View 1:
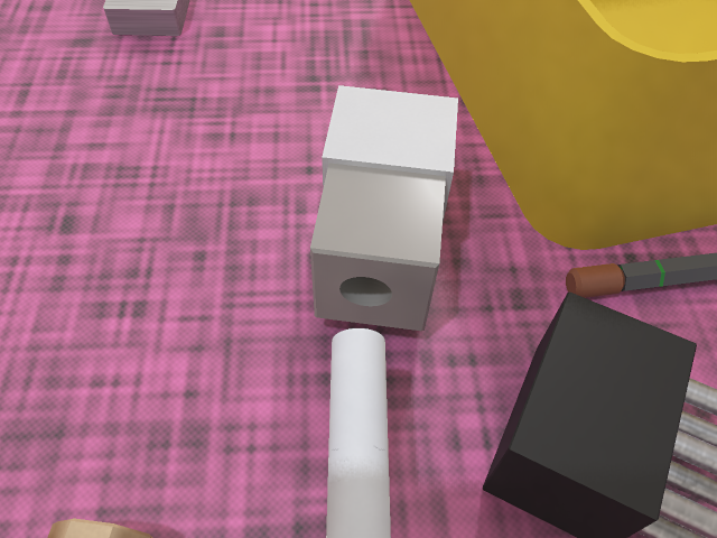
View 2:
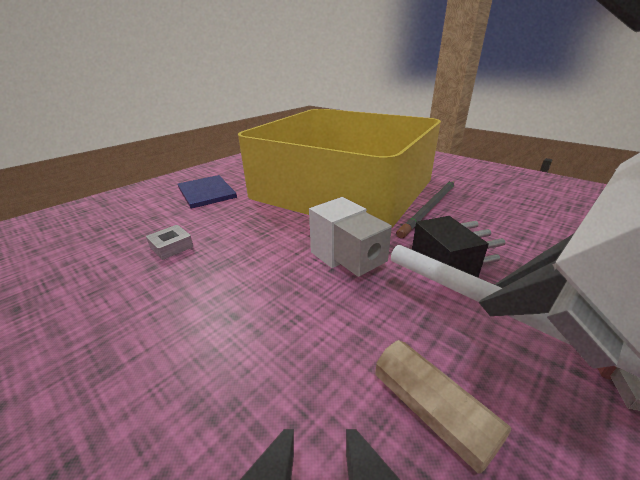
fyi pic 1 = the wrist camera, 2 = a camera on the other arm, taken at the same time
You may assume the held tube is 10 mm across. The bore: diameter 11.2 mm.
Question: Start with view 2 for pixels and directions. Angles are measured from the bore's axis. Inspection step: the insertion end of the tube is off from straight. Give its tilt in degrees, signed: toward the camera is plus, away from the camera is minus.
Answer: 5°

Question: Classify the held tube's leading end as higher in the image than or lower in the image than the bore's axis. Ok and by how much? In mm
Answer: 5 mm higher

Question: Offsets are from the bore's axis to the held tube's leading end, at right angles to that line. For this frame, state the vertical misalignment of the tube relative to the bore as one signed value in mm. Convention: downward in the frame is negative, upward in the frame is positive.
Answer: +5 mm

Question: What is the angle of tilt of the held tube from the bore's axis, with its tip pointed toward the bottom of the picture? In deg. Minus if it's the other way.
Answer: 6

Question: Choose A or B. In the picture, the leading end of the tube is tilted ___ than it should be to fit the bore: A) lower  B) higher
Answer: A

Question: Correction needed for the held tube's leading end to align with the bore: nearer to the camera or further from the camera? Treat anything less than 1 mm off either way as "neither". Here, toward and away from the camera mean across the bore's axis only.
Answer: further
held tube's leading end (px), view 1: [358, 341]
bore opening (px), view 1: [365, 292]
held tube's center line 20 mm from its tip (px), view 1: [358, 446]
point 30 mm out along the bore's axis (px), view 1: [345, 428]
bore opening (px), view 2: [374, 251]
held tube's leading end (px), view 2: [396, 253]
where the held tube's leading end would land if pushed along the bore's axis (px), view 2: [375, 241]
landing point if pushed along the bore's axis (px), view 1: [368, 273]
